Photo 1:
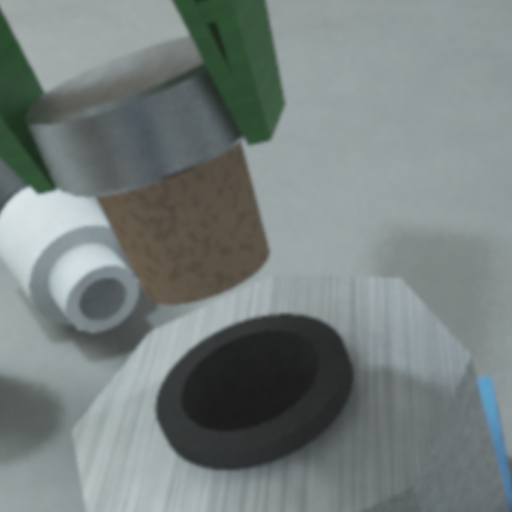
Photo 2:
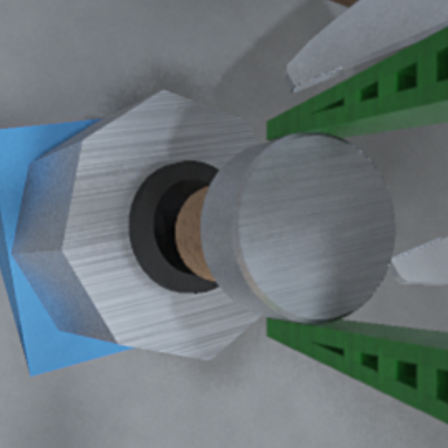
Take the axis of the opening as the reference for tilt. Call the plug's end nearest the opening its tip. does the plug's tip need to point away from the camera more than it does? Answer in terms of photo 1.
yes

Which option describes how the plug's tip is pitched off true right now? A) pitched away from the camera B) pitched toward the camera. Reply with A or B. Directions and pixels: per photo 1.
B

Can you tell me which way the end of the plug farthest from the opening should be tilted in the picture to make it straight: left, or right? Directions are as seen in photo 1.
Left

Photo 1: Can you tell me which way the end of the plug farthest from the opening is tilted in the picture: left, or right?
Right

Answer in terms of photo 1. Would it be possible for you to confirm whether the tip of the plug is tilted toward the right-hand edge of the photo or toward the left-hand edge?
It is tilted toward the left-hand edge.

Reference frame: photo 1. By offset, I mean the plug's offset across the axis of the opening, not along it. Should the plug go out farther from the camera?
No

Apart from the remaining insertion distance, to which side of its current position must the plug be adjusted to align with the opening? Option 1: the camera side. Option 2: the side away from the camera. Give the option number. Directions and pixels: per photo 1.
1
